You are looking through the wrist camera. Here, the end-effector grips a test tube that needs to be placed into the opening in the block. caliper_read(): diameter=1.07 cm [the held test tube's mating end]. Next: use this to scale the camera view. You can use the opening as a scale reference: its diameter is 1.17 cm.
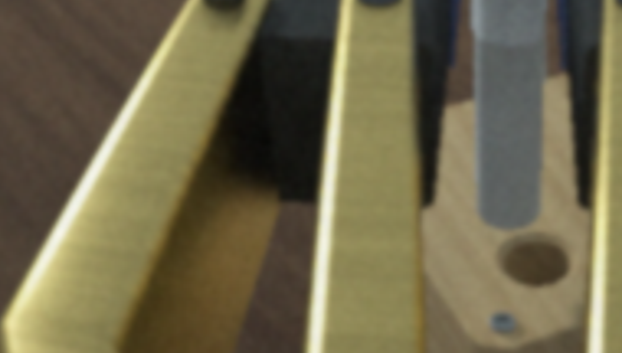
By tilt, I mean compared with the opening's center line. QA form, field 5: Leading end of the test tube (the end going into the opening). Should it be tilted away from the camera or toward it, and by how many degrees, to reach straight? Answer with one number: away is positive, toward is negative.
6°

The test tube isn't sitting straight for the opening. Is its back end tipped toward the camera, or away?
Away

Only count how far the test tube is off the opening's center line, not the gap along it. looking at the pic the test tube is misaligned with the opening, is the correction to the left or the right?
to the right

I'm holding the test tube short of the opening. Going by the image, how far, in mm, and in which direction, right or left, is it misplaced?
5 mm, left
